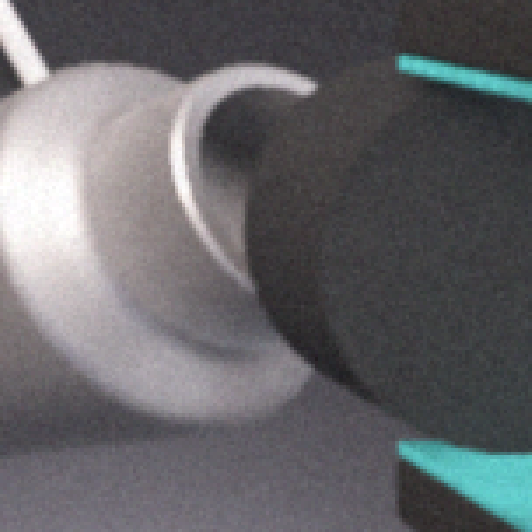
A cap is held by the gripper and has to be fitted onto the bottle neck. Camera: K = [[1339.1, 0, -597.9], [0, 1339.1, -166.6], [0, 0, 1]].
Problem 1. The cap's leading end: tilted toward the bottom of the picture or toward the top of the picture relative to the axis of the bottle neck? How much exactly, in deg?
25 degrees up
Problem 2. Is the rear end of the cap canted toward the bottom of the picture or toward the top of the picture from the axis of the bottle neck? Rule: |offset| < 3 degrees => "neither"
down
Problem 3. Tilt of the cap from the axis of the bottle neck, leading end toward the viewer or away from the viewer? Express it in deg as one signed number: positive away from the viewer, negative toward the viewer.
17
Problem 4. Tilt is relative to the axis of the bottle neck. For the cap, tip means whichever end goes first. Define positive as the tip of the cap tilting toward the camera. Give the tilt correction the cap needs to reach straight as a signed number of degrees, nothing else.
17
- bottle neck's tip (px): (300, 189)
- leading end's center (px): (416, 228)
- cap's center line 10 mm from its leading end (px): (497, 259)
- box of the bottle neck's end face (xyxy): [181, 68, 418, 321]
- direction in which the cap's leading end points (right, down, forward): [0.00, 0.00, 1.00]
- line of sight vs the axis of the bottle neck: 45 degrees
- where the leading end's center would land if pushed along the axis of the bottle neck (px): (329, 250)
